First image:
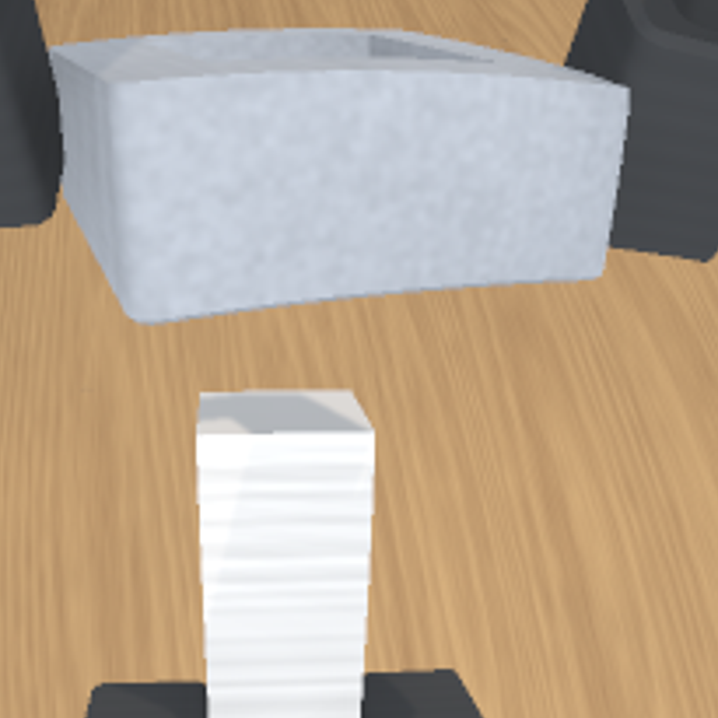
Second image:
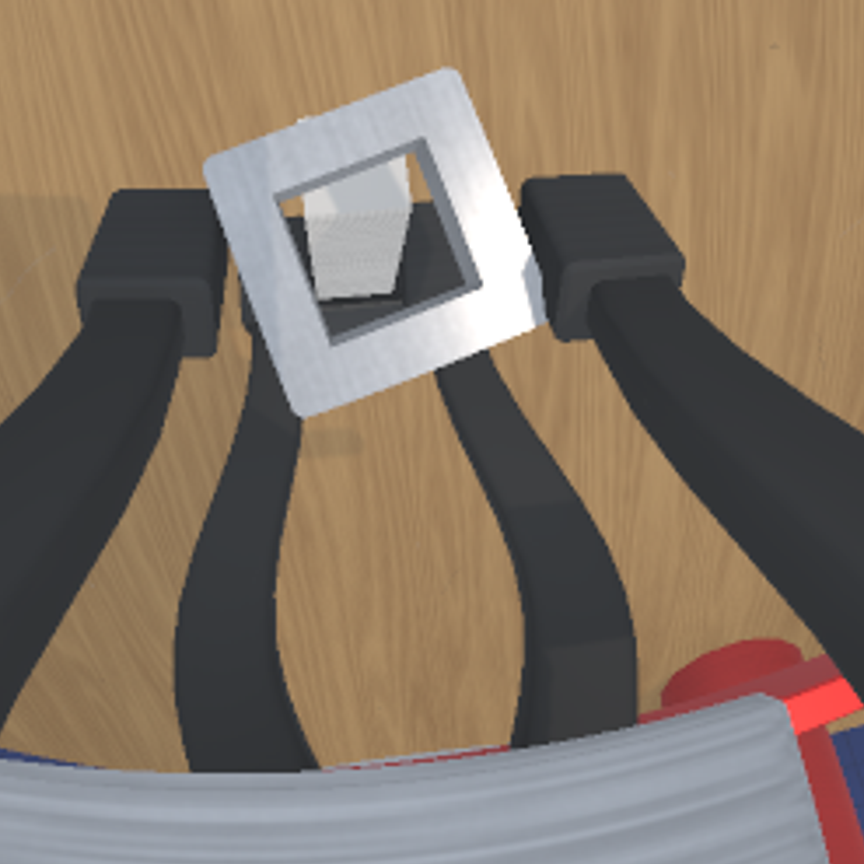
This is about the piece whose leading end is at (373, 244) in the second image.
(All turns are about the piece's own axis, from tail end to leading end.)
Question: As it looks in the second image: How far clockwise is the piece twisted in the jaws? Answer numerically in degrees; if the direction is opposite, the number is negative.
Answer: -19
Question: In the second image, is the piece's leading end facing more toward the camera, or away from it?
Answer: Away
